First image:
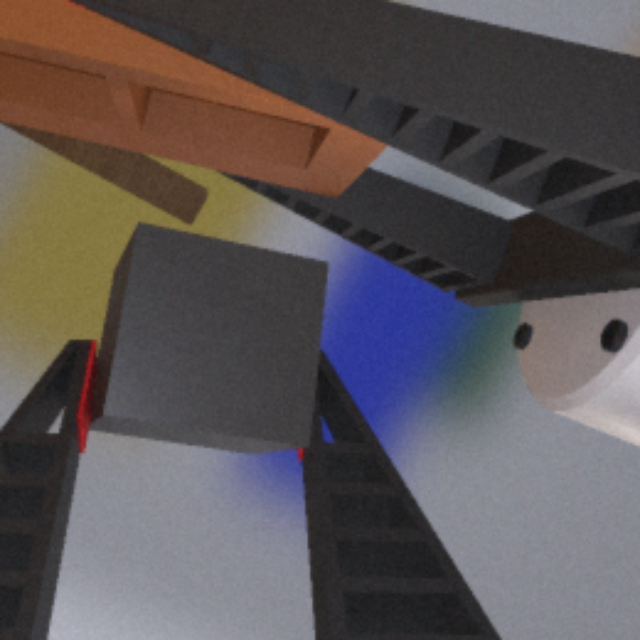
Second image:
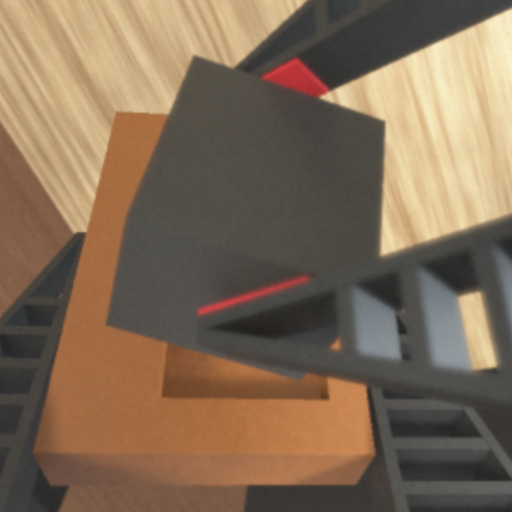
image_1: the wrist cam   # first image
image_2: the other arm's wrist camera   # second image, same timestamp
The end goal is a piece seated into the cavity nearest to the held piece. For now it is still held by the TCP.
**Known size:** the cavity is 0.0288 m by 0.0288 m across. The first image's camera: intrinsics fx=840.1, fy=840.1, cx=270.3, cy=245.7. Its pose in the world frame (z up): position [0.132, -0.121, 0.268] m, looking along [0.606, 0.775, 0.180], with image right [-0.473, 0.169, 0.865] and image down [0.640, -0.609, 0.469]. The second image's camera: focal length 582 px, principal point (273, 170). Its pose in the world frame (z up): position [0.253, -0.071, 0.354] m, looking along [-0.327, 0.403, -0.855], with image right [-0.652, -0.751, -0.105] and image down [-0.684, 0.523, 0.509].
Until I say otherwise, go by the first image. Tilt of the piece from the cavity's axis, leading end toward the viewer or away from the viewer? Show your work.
If it were straight, the piece would be seen about 85° from end-on
It's seen about 74° from end-on
Its rear end leans 85 - 74 = 11° toward the viewer, so its leading end points away from the viewer
=> away
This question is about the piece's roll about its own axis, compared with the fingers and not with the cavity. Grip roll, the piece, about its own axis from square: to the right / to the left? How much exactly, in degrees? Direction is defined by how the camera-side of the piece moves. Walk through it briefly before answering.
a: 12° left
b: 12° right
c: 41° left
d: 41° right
Across its leading end, its midline runs from (125, 248) to (298, 283)
Square in the fingers, that would run from (124, 253) to (302, 279)
So it's rolled about 12° to the right
=> b
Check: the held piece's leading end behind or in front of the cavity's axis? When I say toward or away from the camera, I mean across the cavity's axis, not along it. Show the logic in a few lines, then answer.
The first image: leading end at (213, 266), cavity at (226, 130)
The second image: leading end at (225, 268), cavity at (245, 321)
Let g be the gap along the axis, d the offset away from the first image's camera, and s the offset to the right in the first image
s ≈ 2.7 mm
In the first image it looks 21.1 mm out along the axis: 0.97 g + 0.24 d = 21.1
In the second image it looks -3.9 mm across the axis (right is positive): -1.0 d + 0.09 s = -3.9
Solving: g = 20.7 mm, d = 4.1 mm
=> behind
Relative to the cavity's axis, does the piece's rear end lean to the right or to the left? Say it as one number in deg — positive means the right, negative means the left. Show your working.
Leading end at (213, 266)
20 mm back along its center line: (194, 393)
If it were straight, that would be at (185, 392)
The difference has a component of 8.8 px to the right
At about 6.59 px/mm, that's 8.8 / 6.59 = 1.3 mm
Its rear end leans asin(1.3 / 20) = 4° that way, so its leading end points to the left
=> 4
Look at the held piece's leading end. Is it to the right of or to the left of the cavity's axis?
right
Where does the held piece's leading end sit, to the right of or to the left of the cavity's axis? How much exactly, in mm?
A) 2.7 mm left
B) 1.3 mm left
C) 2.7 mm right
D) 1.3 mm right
C
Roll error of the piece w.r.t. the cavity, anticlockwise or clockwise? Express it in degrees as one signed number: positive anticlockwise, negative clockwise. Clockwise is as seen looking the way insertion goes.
-10
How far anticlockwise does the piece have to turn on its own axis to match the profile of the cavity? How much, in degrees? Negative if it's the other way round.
10
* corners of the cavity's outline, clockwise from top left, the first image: (127, 81), (331, 128), (305, 170), (141, 132)
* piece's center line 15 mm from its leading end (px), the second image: (251, 214)
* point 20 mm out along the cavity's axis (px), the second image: (252, 258)
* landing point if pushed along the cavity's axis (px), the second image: (221, 334)
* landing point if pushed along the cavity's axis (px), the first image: (242, 141)
